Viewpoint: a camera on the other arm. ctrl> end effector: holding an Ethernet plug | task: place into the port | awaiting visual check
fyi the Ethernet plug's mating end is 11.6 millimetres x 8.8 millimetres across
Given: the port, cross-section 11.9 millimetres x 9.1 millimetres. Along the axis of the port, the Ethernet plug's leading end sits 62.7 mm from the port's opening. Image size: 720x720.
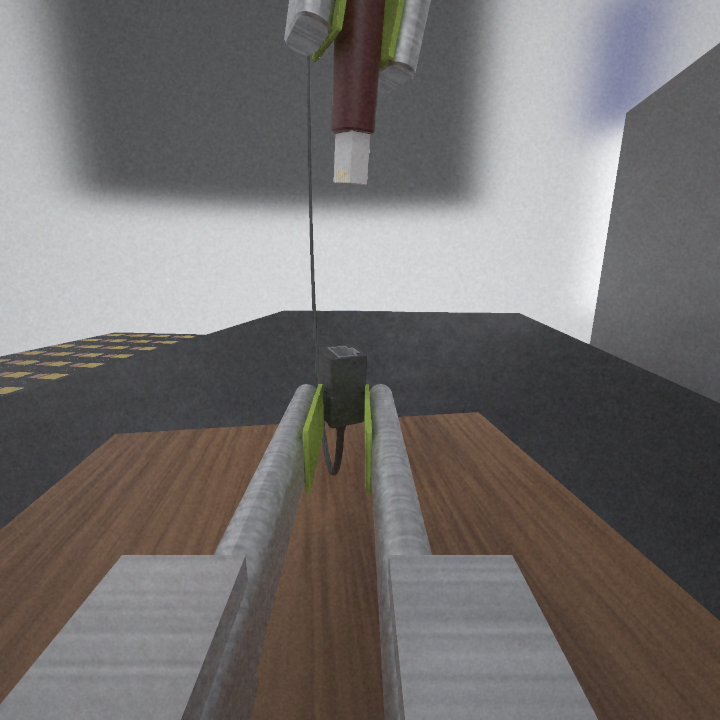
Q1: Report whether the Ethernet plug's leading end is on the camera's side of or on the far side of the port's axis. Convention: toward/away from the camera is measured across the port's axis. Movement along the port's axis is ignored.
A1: camera's side

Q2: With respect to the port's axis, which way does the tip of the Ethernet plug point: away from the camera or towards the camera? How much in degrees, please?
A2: away, 6 deg

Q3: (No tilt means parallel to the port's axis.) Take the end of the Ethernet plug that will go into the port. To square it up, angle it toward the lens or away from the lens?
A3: Toward the lens

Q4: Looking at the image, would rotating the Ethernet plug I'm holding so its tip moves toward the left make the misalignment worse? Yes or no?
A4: Yes

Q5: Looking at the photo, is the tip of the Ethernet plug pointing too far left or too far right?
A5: It's pointing too far left.

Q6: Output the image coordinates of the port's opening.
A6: (342, 351)

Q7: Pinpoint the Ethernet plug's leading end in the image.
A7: (349, 183)

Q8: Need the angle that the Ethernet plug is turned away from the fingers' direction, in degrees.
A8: 13 deg

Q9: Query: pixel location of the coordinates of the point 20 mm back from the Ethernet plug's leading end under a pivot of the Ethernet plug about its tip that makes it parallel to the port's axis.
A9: (351, 116)

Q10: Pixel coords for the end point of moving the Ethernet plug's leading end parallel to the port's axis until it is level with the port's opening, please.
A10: (345, 354)
